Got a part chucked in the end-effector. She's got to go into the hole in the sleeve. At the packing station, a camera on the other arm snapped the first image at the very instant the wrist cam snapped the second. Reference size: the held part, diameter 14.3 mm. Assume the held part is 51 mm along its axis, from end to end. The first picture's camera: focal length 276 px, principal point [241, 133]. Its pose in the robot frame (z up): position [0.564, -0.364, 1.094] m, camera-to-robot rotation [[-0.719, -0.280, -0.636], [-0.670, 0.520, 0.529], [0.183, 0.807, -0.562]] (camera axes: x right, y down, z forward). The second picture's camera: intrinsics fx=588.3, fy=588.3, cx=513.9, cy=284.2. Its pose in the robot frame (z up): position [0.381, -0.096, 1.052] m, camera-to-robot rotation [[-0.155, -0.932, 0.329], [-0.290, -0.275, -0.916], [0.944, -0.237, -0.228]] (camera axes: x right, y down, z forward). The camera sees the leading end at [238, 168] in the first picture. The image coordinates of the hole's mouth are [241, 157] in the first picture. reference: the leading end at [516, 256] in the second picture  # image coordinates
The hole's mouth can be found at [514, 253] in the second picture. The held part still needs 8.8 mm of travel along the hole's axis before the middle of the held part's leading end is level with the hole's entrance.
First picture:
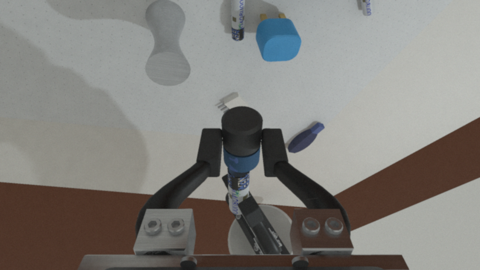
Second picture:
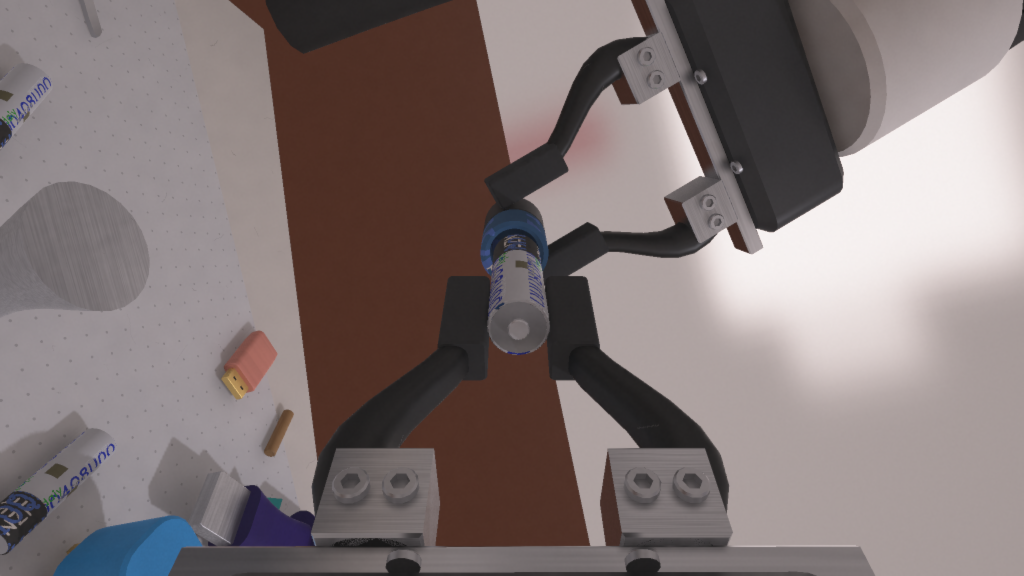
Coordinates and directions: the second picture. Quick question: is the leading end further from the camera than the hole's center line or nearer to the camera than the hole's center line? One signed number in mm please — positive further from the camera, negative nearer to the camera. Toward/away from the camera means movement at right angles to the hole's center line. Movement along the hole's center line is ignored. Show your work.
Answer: The second picture: leading end at [516, 256], hole at [514, 253]
The first picture: leading end at [238, 168], hole at [241, 157]
Let g be the gap along the axis, d the offset away from the second picture's camera, and s the offset to the right in the second picture
s ≈ 0.6 mm
In the second picture it looks 0.7 mm out along the axis: 0.32 g + 0.95 d = 0.7
In the first picture it looks 6.6 mm out along the axis: 0.61 g - 0.37 d + 0.7 s = 6.6
Solving: g = 8.8 mm, d = -2.2 mm
Answer: -2.2

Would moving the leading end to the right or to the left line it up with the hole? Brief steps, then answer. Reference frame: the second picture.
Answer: Leading end at [516, 256], hole at [514, 253]
Gap along the axis ≈ 8.8 mm
Pushed straight in, it lands at [516, 247]
Its miss has a component of 1.9 px to the right
Scale that way ≈ 3.12 px/mm
Offset = 1.9 / 3.12 = 0.6 mm
Answer: Left

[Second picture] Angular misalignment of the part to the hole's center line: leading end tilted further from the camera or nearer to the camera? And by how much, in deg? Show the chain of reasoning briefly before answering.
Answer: Leading end at [516, 256]
50 mm back along its center line: [518, 327]
If it were straight, that would be at [518, 327]
The difference has a component of 0.0 px further from the camera
At about 3.96 px/mm, that's 0.0 / 3.96 = 0.0 mm
Its back end leans asin(0.0 / 50) = 0° that way
Answer: 0 degrees
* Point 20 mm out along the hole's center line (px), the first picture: [241, 176]
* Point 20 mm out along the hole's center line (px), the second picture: [514, 276]
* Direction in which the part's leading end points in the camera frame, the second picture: [-0.01, -0.37, 0.93]
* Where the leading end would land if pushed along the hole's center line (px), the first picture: [238, 159]
